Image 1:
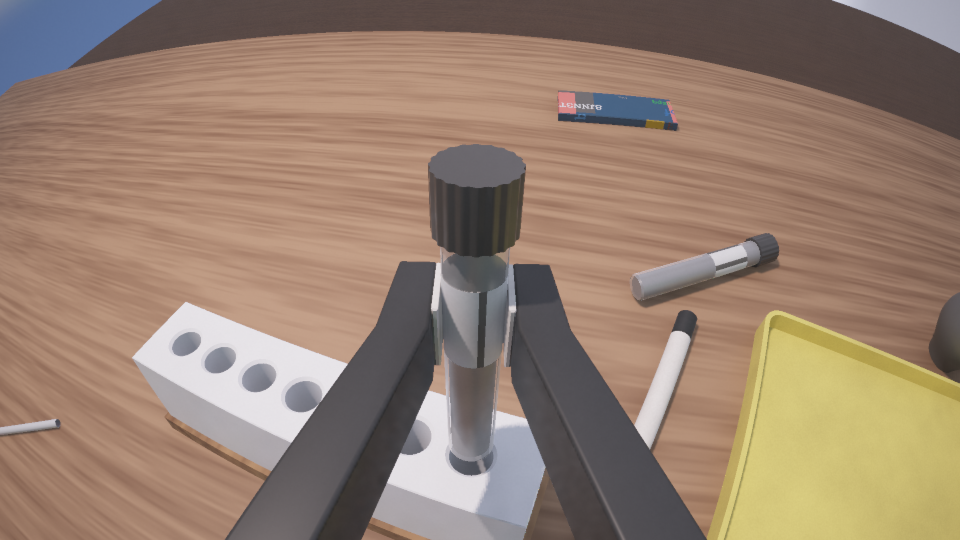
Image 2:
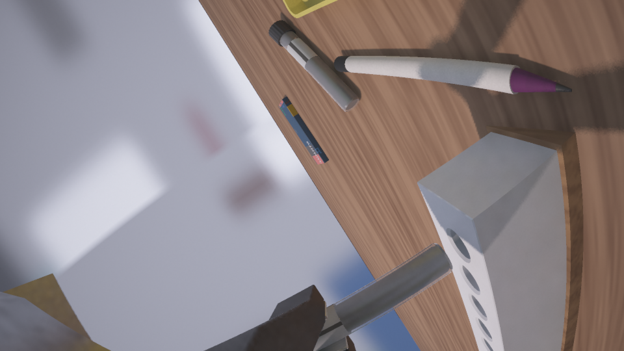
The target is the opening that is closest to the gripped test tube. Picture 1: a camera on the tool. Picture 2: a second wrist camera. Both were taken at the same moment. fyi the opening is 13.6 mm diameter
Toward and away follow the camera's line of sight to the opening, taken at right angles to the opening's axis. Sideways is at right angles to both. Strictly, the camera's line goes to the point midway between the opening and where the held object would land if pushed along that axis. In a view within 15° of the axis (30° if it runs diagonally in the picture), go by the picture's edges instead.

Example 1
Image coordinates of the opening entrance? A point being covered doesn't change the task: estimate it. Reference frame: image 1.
[471, 454]

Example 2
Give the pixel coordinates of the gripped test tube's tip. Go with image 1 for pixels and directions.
[471, 443]

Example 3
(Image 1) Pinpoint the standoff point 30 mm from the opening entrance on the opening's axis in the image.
[472, 398]

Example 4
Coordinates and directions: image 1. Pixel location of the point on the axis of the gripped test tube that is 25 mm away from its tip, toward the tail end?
[472, 394]

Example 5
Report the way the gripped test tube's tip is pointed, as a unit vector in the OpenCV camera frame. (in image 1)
[-0.02, 0.77, 0.63]

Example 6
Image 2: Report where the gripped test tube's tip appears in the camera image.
[443, 256]

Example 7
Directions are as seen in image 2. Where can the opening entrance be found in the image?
[458, 245]

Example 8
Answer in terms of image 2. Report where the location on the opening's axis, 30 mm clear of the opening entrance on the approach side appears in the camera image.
[390, 290]

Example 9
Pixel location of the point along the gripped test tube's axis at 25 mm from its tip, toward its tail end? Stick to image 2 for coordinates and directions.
[386, 293]

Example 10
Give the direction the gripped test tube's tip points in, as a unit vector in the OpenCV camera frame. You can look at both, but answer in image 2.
[0.86, -0.52, -0.01]

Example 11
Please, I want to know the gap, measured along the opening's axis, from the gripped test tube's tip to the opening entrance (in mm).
7

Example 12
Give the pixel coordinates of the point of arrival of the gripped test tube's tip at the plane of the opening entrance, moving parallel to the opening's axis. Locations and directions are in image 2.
[458, 246]

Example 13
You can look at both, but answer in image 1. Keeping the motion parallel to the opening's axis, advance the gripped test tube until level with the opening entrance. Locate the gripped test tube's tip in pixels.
[470, 454]

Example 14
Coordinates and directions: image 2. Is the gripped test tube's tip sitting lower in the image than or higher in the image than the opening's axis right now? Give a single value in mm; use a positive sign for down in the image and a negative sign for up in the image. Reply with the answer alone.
0
